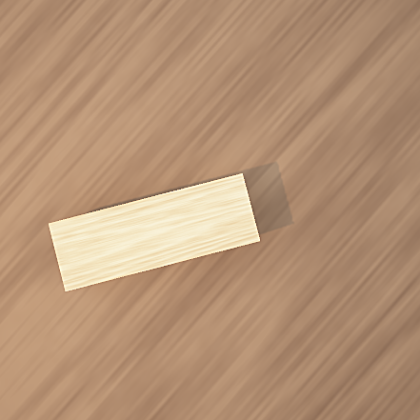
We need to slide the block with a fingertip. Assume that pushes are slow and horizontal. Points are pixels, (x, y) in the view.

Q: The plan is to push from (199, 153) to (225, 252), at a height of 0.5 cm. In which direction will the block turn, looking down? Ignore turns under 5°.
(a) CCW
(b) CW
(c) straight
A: b
